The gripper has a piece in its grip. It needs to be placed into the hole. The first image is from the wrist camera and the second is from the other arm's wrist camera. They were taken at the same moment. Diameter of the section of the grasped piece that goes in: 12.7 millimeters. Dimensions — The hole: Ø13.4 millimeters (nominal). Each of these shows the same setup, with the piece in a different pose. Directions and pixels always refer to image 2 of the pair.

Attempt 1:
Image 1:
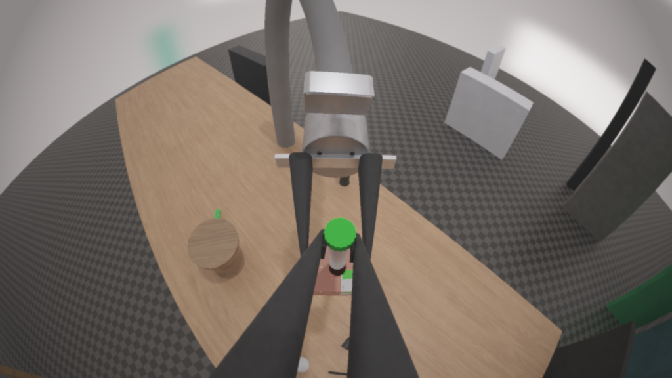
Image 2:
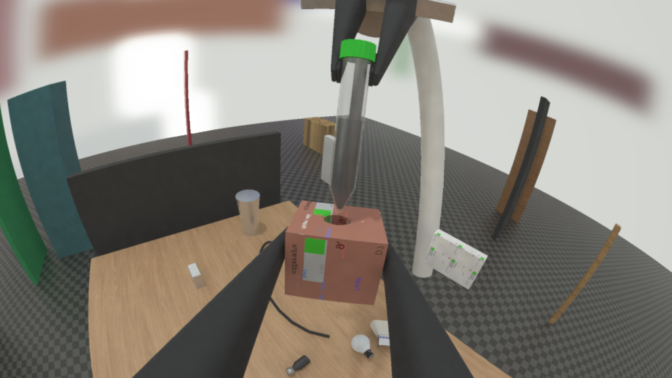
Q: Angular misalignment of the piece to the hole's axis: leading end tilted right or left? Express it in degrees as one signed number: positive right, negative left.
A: 0
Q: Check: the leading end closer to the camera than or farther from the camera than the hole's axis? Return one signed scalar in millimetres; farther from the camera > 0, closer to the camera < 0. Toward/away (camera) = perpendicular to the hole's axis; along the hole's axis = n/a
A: -1.6
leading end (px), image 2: (339, 209)

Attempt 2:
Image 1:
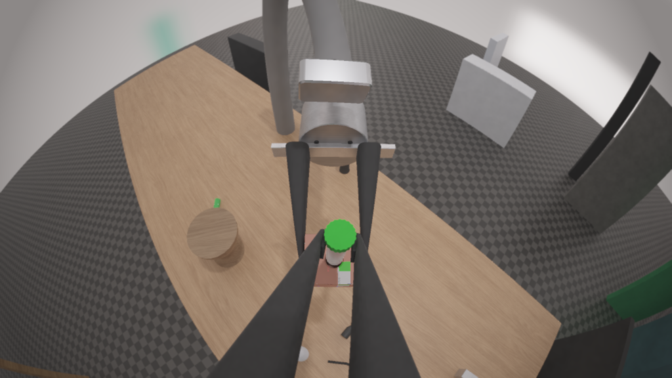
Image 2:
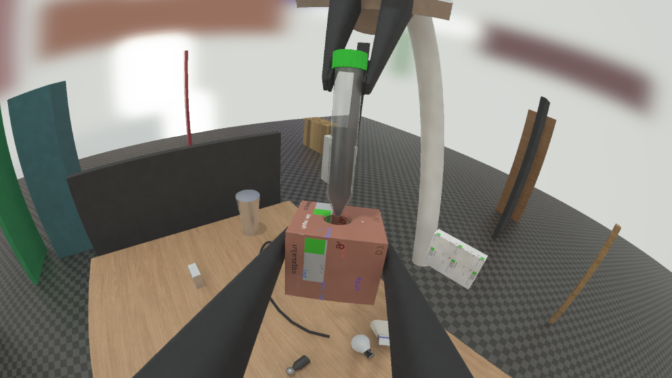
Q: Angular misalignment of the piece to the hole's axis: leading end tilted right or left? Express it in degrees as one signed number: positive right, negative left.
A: +2
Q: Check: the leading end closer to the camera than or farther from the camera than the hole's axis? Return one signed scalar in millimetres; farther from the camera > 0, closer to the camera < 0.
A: 0.0
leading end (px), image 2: (337, 216)

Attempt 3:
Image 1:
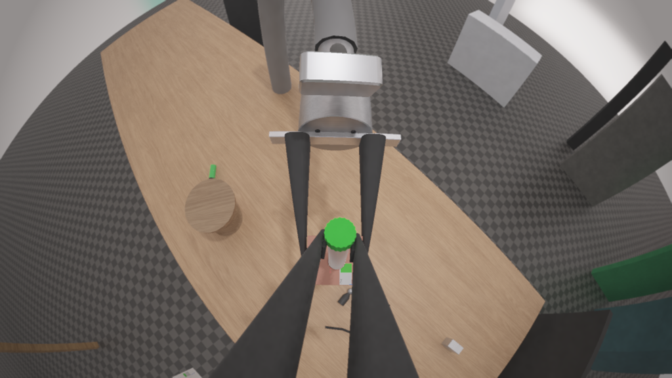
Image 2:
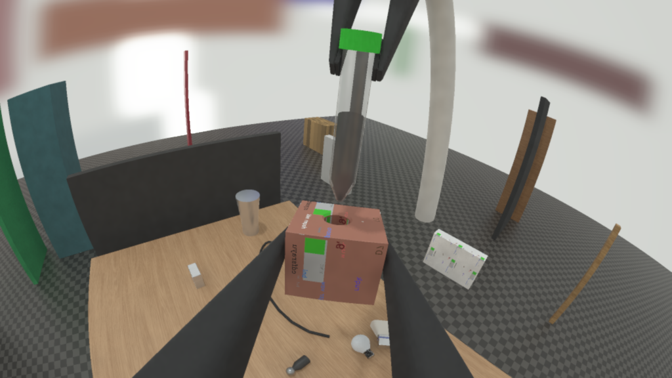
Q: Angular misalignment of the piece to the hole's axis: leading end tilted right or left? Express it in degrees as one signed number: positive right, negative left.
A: -1
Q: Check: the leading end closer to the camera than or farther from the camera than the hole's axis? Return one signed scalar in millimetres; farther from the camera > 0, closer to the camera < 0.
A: +1.6
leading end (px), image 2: (339, 200)

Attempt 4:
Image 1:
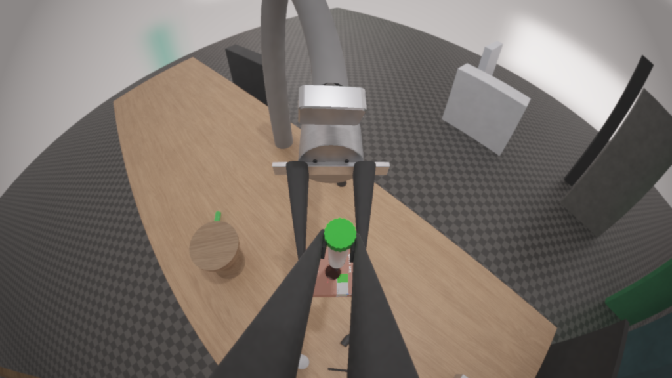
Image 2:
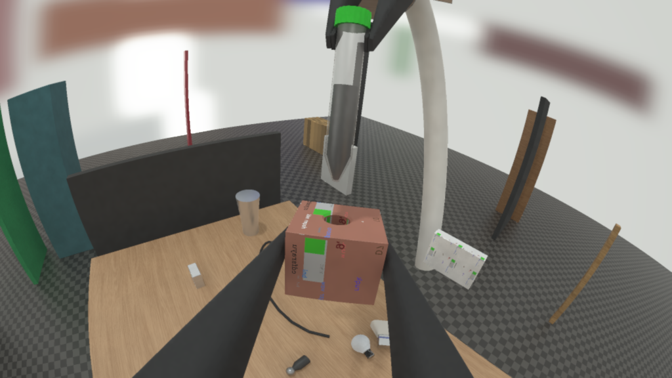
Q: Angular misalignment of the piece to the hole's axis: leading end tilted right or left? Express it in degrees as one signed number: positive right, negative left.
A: 0
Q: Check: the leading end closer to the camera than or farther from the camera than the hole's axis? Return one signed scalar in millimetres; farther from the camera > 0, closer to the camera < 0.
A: -3.9
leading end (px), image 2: (335, 180)
